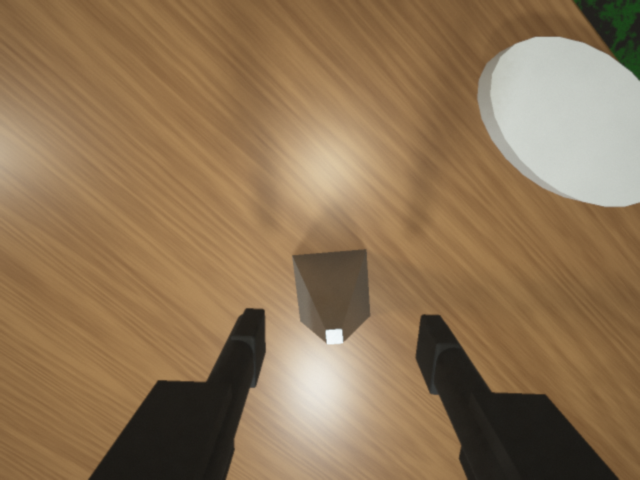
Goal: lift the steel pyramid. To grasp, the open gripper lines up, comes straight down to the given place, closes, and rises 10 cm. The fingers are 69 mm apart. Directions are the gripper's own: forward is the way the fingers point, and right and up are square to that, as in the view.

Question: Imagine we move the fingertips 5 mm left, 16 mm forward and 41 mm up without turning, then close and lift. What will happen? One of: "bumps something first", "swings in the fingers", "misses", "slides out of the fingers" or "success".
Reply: misses
